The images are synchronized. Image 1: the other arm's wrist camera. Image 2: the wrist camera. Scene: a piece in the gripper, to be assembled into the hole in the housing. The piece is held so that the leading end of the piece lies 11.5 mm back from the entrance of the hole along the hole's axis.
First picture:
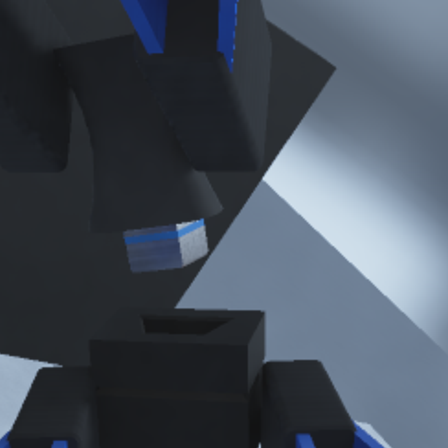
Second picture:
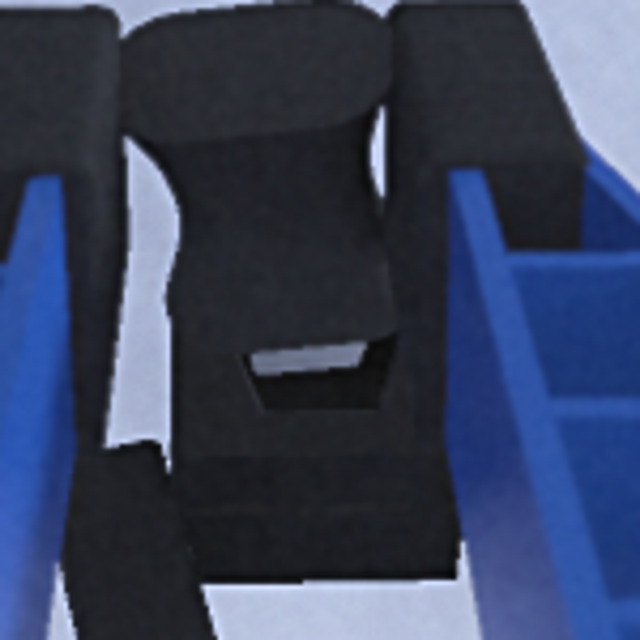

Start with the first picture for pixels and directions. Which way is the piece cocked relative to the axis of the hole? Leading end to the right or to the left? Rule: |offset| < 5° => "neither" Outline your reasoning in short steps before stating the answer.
Leading end at (163, 264)
30 mm back along its center line: (127, 66)
If it were straight, that would be at (153, 63)
The difference has a component of 26.5 px to the left
At about 6.76 px/mm, that's 26.5 / 6.76 = 3.9 mm
Its back end leans asin(3.9 / 30) = 7° that way, so its leading end points to the right
=> right
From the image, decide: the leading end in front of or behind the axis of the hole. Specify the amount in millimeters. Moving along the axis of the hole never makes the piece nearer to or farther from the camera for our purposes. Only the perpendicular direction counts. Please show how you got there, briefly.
The first picture: leading end at (163, 264), hole at (180, 324)
The second picture: leading end at (306, 335), hole at (317, 365)
Let g be the gap along the axis, d the offset away from the first picture's camera, and s the offset to the right in the first picture
s ≈ -2.4 mm
In the first picture it looks 9.7 mm out along the axis: 0.96 g + 0.29 d = 9.7
In the second picture it looks 2.5 mm out along the axis: 0.57 g + 0.78 d + 0.24 s = 2.5
Solving: g = 11.4 mm, d = -4.4 mm
=> 4.4 mm in front
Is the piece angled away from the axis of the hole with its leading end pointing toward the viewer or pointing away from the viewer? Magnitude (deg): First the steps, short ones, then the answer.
If it were straight, the piece would be seen about 76° from end-on
It's seen about 78° from end-on
Its back end leans 78 - 76 = 2° away from the viewer, so its leading end points toward the viewer
=> 2° toward
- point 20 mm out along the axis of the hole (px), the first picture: (175, 205)
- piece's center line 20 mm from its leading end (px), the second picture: (274, 189)
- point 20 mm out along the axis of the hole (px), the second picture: (320, 226)
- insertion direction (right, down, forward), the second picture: [0.01, 0.61, 0.79]
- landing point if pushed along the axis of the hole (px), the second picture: (305, 411)
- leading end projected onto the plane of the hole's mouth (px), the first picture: (166, 333)
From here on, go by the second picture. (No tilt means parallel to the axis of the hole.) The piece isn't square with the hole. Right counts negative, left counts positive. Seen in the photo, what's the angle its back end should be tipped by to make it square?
-8°
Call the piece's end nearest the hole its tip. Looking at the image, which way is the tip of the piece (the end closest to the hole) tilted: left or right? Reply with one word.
right
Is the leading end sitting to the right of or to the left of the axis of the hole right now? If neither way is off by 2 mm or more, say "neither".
neither
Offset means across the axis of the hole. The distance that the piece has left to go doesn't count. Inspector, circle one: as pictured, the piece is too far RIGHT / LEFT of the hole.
Left
